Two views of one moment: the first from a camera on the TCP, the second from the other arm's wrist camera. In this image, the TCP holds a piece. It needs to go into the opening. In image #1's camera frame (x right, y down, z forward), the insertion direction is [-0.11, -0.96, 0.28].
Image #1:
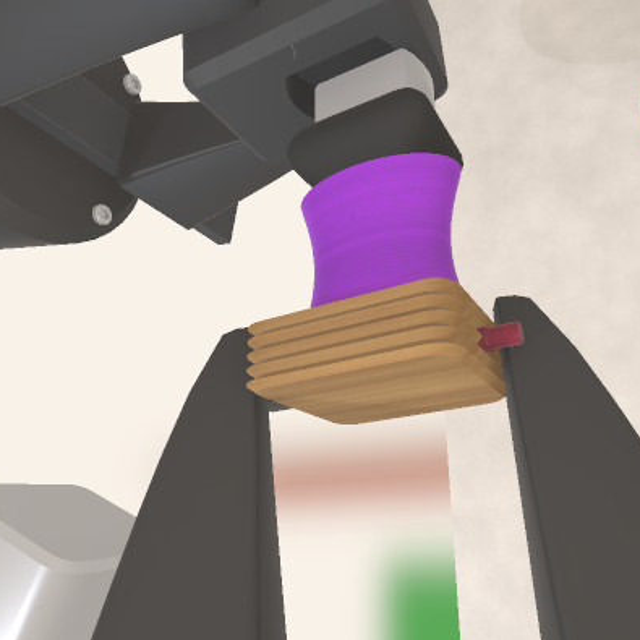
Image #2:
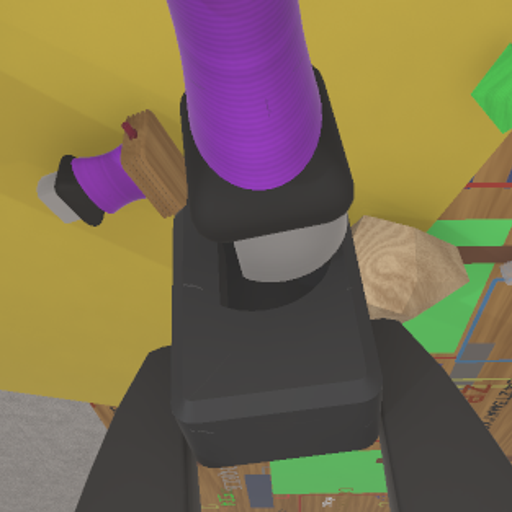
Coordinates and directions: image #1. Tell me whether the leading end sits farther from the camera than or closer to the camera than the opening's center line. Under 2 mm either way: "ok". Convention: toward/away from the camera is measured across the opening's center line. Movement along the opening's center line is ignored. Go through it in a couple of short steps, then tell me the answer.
Image #1: leading end at (374, 89), opening at (346, 82)
Image #2: leading end at (277, 229), opening at (259, 255)
Let g be the gap along the axis, d the offset away from image #1's camera, and s the offset to the right in image #1
s ≈ 4.9 mm
In image #1 it looks 1.5 mm out along the axis: 0.73 g + 0.68 d - 0.02 s = 1.5
In image #2 it looks 3.3 mm out along the axis: 0.71 g - 0.3 d + 0.63 s = 3.3
Solving: g = 0.9 mm, d = 1.4 mm
So: ok

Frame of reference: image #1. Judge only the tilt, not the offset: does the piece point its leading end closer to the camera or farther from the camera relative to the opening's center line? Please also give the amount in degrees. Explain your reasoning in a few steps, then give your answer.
If it were straight, the piece would be seen about 47° from end-on
It's seen about 47° from end-on
Its back end leans 47 - 47 = 0°
So: 0 degrees

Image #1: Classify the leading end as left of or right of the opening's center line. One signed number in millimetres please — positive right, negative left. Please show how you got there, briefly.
Leading end at (374, 89), opening at (346, 82)
Gap along the axis ≈ 0.8 mm
Pushed straight in, it lands at (373, 85)
Its miss has a component of 27.2 px right
Scale that way ≈ 5.5 px/mm
Offset = 27.2 / 5.5 = 4.9 mm
So: 4.9

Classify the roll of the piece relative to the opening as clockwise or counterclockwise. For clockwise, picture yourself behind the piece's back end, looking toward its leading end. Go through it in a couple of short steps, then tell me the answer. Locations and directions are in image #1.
Across its leading end, its midline runs from (326, 108) to (425, 68)
Matched to the opening, that would run from (325, 107) to (426, 70)
So it's rolled about 3° counterclockwise
So: Counterclockwise

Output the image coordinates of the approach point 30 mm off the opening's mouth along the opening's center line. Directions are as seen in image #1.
(361, 228)

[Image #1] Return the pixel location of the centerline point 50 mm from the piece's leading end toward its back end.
(383, 345)

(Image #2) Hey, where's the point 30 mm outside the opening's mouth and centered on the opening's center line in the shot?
(223, 58)

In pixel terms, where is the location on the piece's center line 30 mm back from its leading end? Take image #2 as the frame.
(240, 37)

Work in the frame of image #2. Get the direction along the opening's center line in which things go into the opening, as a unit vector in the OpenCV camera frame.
[0.08, 0.53, 0.84]

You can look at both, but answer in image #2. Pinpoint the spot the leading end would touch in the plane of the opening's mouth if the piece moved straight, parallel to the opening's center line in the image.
(278, 233)
